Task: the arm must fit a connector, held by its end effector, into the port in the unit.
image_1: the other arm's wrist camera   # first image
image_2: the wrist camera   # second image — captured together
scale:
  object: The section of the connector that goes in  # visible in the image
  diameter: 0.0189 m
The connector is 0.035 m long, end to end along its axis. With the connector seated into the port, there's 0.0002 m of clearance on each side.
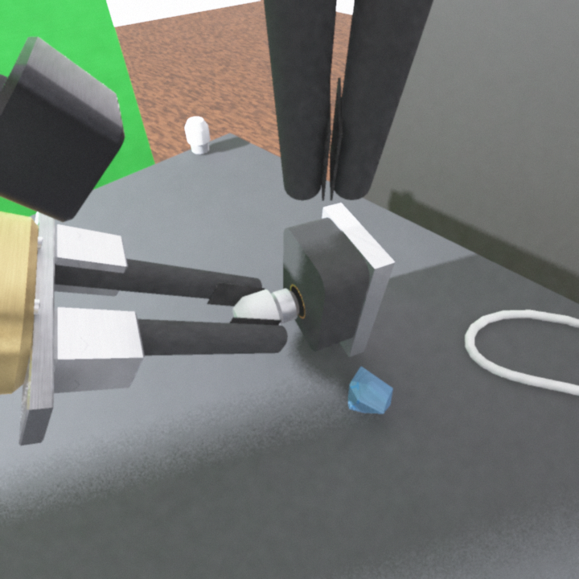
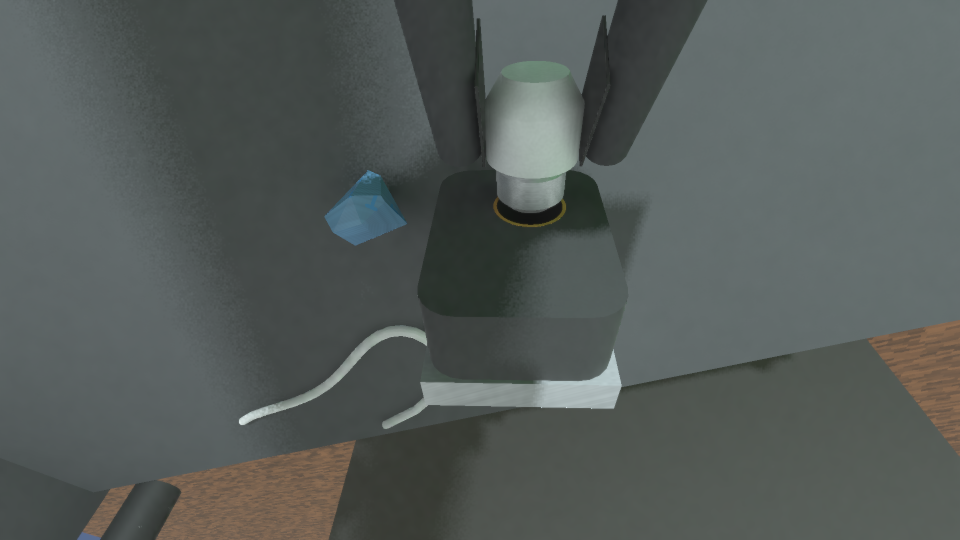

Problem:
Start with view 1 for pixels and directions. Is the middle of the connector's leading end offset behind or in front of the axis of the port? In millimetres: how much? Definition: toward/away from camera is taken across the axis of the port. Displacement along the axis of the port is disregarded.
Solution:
0 mm
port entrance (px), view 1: (297, 301)
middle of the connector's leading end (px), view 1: (294, 302)
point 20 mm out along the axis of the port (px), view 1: (265, 312)
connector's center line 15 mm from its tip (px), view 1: (270, 310)
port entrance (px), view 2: (529, 205)
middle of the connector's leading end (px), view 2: (529, 200)
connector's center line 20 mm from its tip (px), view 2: (532, 133)
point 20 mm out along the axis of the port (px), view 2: (532, 140)
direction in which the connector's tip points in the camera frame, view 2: [0.03, 0.73, 0.68]
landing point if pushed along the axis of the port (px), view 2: (529, 205)
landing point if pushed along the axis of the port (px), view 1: (297, 301)

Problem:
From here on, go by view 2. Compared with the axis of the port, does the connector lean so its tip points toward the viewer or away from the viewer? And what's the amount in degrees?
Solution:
0°
